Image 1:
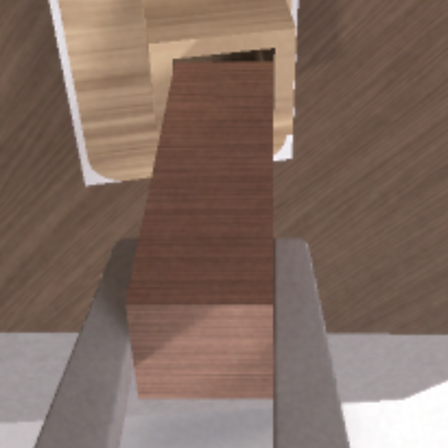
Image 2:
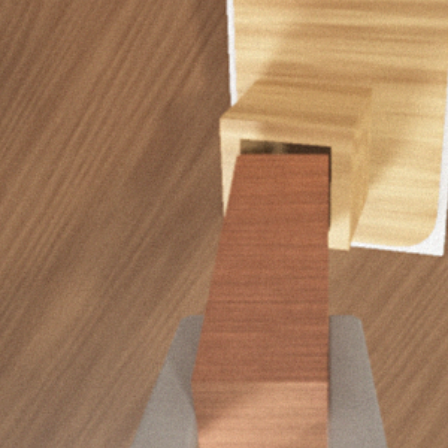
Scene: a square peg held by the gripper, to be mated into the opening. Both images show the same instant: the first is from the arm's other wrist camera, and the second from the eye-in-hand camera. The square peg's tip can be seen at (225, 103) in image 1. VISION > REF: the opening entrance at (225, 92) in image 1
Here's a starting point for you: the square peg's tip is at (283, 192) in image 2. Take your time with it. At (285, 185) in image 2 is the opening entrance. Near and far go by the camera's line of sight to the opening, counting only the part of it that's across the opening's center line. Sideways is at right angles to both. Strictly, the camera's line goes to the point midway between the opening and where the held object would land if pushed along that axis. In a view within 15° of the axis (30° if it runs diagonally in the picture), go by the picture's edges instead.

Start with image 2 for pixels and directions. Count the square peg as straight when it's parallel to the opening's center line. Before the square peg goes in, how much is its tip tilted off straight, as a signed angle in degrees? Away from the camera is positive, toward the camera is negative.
-2°
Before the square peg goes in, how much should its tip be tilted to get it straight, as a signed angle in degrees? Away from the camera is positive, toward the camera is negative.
+2°
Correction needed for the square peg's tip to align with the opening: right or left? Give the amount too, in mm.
0 mm
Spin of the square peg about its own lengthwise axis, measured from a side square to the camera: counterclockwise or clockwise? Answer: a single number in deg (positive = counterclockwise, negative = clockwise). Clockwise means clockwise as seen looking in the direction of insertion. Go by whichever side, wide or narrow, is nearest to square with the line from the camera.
6
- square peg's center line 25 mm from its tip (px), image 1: (217, 186)
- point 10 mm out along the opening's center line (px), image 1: (233, 127)
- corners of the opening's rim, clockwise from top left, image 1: (172, 59), (274, 47), (273, 122), (178, 134)
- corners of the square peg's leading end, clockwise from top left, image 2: (236, 154), (328, 154), (328, 228), (242, 228)
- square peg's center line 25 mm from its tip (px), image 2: (276, 270)
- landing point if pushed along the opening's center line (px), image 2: (287, 185)
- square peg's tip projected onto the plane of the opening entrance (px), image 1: (222, 92)
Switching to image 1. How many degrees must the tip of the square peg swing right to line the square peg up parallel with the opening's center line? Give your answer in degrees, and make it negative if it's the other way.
-10
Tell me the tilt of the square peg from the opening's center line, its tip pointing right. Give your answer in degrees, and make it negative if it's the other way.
10
